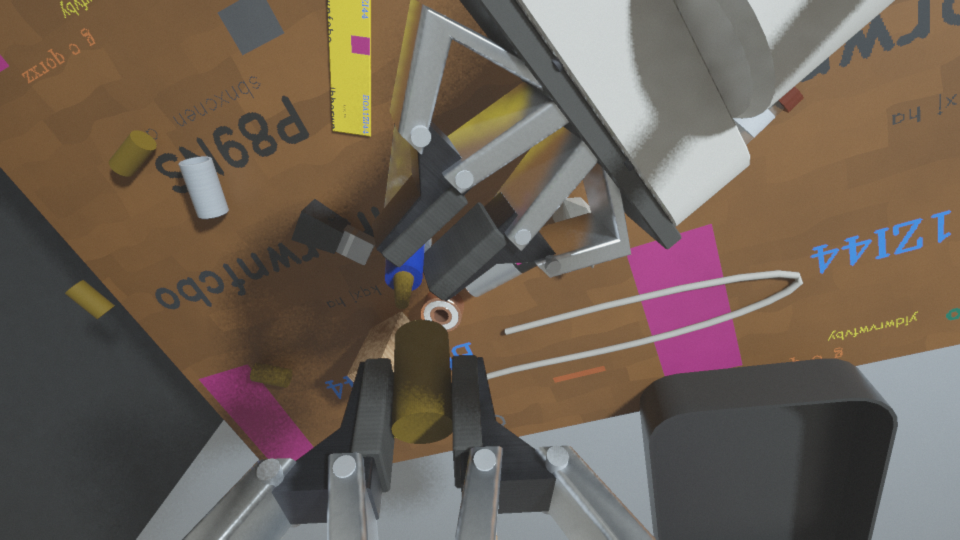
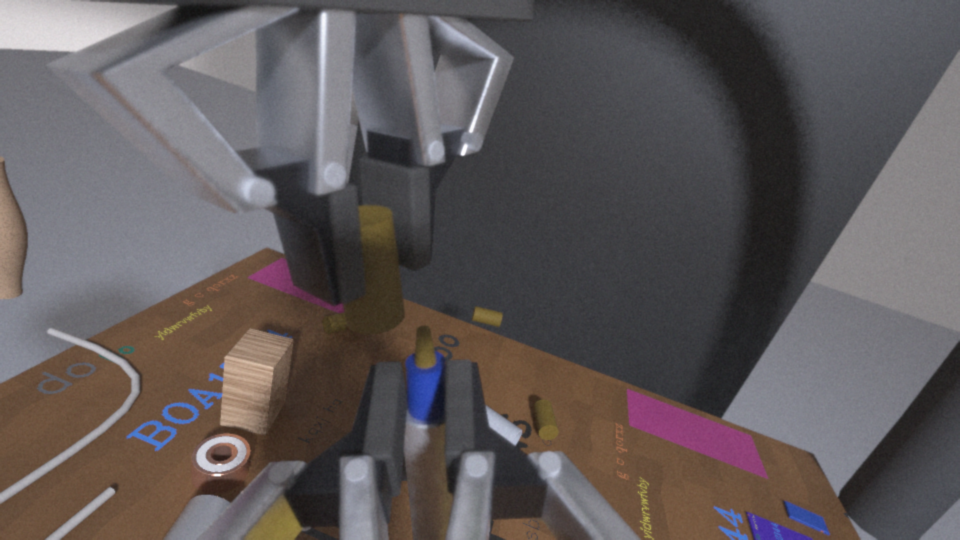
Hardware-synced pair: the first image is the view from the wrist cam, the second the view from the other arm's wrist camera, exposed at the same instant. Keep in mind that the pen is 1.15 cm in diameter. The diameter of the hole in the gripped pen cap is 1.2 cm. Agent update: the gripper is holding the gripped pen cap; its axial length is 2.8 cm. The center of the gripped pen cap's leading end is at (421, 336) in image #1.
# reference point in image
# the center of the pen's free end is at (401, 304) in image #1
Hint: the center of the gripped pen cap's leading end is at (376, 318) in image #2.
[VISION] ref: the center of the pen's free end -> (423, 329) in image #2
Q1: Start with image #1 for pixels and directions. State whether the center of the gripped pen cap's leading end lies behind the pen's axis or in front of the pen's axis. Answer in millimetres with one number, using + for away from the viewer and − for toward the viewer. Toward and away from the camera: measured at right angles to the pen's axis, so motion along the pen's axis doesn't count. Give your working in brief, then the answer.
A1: Image #1: leading end at (421, 336), pen at (401, 304)
Image #2: leading end at (376, 318), pen at (423, 329)
Let g be the gap along the axis, d the offset away from image #1's camera, and s the offset to the right in image #1
s ≈ 5.7 mm
In image #1 it looks 8.6 mm out along the axis: 0.72 g + 0.69 d - 0.02 s = 8.6
In image #2 it looks -12.0 mm across the axis (right is positive): -0.62 d - 0.79 s = -12.0
Solving: g = 0.5 mm, d = 12.1 mm
Answer: 12.1
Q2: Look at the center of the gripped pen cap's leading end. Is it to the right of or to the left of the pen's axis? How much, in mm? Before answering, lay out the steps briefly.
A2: Leading end at (421, 336), pen at (401, 304)
Gap along the axis ≈ 0.4 mm
Pushed straight on, it lands at (421, 335)
Its miss has a component of 20.9 px to the right
Scale that way ≈ 3.68 px/mm
Offset = 20.9 / 3.68 = 5.7 mm
Answer: Right, 5.7 mm
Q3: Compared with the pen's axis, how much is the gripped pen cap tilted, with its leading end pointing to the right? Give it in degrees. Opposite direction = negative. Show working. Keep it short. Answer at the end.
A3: Leading end at (421, 336)
20 mm back along its center line: (422, 398)
If it were straight, that would be at (420, 397)
The difference has a component of 2.4 px to the right
At about 3.99 px/mm, that's 2.4 / 3.99 = 0.6 mm
Its back end leans asin(0.6 / 20) = 2° that way, so its leading end points to the left
Answer: -2
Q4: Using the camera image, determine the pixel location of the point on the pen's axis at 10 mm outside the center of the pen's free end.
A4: (400, 333)
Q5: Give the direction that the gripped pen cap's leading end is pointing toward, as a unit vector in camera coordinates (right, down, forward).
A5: [-0.10, -0.69, 0.72]
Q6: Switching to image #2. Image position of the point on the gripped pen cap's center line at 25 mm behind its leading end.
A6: (361, 229)
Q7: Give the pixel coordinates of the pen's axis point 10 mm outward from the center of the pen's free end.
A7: (421, 294)
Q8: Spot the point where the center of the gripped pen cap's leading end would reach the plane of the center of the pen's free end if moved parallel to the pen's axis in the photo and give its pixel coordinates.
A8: (376, 320)
